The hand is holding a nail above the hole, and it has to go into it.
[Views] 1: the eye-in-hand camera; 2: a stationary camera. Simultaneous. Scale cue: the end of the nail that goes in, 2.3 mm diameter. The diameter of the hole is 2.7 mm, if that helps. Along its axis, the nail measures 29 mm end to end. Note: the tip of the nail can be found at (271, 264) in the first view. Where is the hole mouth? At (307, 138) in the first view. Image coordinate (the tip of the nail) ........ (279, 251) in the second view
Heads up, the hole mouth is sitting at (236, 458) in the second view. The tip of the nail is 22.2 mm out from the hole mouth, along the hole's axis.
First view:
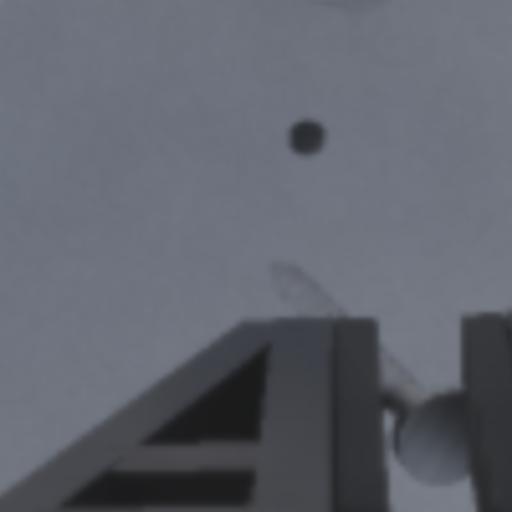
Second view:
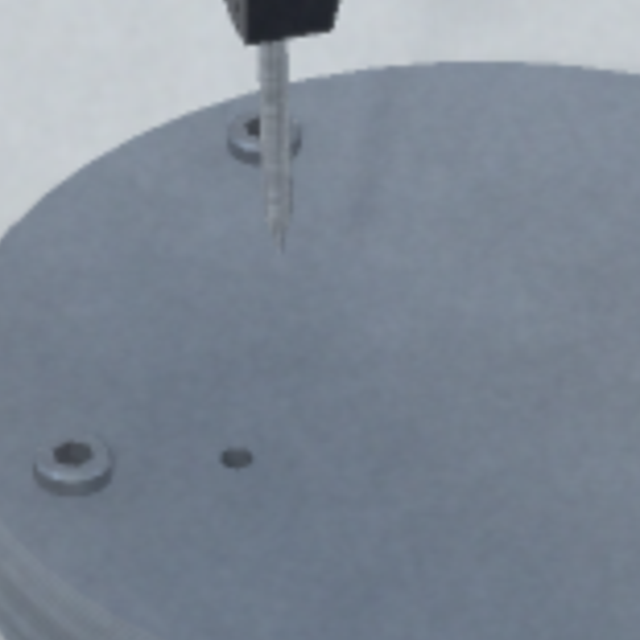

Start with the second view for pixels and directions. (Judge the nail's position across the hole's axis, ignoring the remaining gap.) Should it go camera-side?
No.
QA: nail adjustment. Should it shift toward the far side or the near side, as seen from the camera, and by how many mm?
Far side, 2.6 mm
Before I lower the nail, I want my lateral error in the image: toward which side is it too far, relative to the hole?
The right.
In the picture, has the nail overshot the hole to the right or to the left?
It has overshot to the right.
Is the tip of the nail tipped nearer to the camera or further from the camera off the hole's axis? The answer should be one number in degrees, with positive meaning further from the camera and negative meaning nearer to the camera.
-16
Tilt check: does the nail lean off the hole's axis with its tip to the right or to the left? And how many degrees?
2 degrees right
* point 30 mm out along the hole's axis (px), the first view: (332, 255)
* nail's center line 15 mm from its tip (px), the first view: (351, 345)
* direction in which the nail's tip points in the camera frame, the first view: [-0.23, -0.24, 0.94]
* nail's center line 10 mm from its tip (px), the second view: (275, 131)
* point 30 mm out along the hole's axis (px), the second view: (234, 151)
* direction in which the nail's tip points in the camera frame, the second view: [0.02, 0.96, 0.26]
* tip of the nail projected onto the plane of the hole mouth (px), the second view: (280, 477)
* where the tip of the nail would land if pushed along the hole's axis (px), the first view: (261, 176)
